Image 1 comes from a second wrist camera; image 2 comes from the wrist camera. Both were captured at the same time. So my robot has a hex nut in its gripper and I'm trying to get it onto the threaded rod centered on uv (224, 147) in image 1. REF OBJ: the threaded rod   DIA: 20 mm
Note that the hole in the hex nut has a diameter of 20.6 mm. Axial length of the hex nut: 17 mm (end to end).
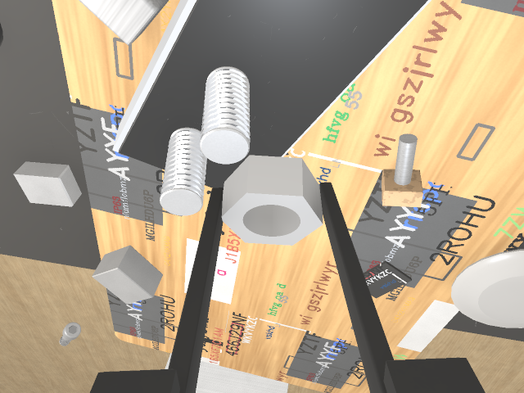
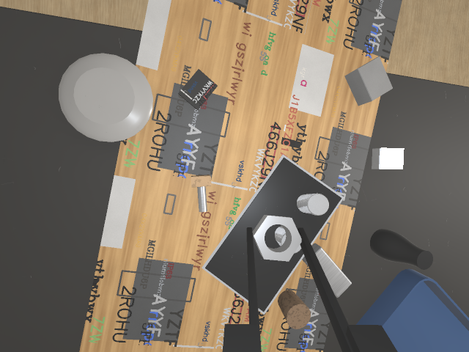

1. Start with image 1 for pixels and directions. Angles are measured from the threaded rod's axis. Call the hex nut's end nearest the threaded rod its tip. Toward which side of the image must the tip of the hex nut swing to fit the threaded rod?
Left
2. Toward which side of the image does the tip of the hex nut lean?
Right
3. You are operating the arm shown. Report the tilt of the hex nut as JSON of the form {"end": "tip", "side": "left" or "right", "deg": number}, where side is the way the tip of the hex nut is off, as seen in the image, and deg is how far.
{"end": "tip", "side": "right", "deg": 4}
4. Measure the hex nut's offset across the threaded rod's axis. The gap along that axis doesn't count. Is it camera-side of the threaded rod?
No.
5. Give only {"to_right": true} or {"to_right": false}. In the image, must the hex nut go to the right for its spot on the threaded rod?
{"to_right": false}
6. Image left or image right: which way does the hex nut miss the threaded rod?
Image right
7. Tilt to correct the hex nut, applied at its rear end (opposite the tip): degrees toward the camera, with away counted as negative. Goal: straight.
3°
